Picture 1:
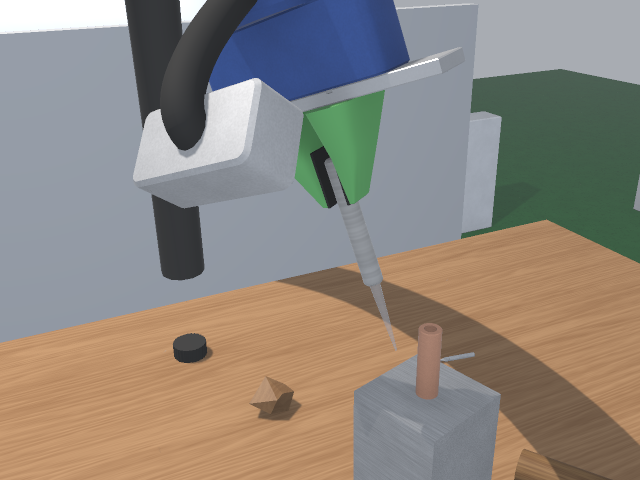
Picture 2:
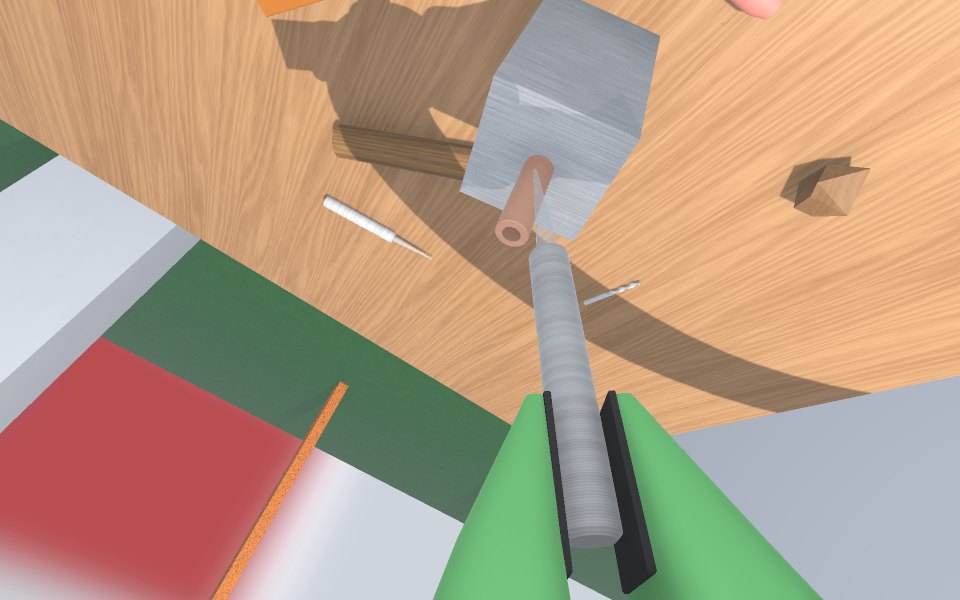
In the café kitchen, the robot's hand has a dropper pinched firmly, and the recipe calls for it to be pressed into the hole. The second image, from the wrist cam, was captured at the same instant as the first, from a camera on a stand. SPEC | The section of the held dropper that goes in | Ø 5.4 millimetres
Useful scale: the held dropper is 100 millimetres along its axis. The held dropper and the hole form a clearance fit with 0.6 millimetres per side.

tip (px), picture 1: (396,350)
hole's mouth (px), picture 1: (430,328)
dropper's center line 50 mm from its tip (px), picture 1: (366,257)
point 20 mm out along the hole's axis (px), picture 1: (432,294)
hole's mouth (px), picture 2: (511,234)
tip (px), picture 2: (535,170)
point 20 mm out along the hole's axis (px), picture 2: (494,275)
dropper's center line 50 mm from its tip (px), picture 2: (554,295)
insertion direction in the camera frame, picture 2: [0.32, -0.74, 0.59]
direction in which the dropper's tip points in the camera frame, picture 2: [0.00, -0.74, 0.67]
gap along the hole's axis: 0.3 mm
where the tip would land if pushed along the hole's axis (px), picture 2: (535,169)
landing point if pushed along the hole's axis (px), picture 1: (396,350)
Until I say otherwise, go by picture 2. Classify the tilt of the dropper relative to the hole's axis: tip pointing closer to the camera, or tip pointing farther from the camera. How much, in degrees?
farther, 8°
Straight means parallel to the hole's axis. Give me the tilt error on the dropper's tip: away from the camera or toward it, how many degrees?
Away from the camera, 8°
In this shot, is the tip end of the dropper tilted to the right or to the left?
It's tilted to the left.
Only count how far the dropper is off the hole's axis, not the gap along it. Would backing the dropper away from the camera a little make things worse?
No
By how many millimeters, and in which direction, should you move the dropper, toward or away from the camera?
28.1 mm away from the camera
